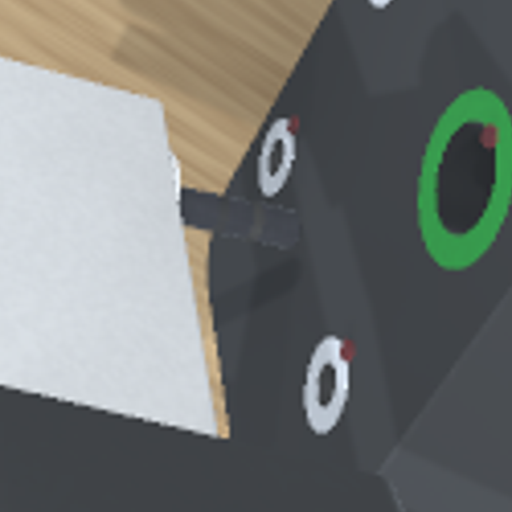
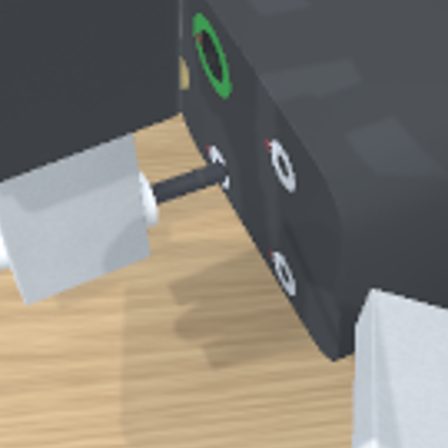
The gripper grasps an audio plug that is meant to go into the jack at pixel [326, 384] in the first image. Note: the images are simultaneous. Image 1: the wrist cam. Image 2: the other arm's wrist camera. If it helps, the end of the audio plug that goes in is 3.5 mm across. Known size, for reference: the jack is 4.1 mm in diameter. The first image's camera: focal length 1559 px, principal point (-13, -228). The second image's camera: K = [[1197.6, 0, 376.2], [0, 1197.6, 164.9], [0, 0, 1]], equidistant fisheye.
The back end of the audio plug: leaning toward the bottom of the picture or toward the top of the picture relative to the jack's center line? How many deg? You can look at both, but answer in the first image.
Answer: 3° down

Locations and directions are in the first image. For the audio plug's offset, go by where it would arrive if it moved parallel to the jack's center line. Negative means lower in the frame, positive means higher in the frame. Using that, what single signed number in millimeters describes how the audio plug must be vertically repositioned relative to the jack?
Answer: -12.8 mm
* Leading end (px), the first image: (296, 230)
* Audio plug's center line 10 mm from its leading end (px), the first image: (198, 209)
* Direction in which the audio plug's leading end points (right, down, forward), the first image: [0.94, 0.25, 0.21]
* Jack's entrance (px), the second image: (282, 165)
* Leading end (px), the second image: (224, 170)
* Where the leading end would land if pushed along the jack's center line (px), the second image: (257, 158)
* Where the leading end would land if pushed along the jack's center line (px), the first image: (354, 245)
